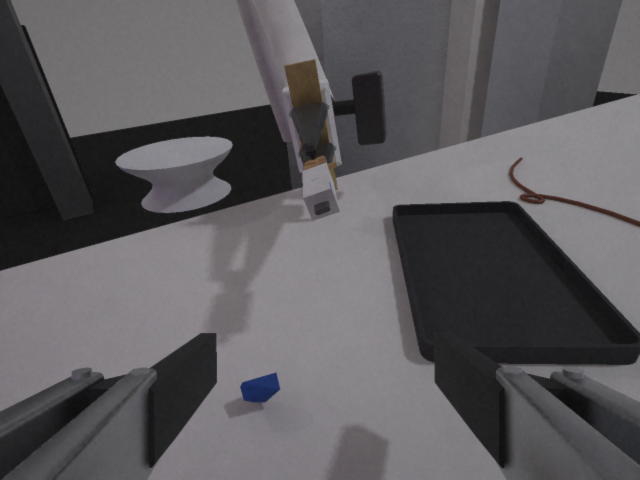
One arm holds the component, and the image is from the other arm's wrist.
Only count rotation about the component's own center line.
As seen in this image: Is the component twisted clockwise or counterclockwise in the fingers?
Counterclockwise
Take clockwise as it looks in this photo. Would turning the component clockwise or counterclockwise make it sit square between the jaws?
Clockwise
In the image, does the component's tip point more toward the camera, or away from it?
Toward
